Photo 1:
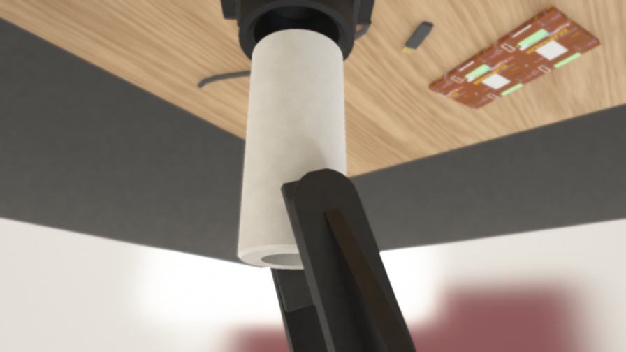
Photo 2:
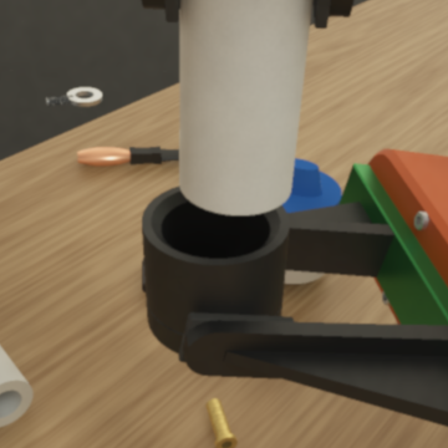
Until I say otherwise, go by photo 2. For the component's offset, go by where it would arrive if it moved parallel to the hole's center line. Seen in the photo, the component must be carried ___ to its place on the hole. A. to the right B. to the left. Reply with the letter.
B
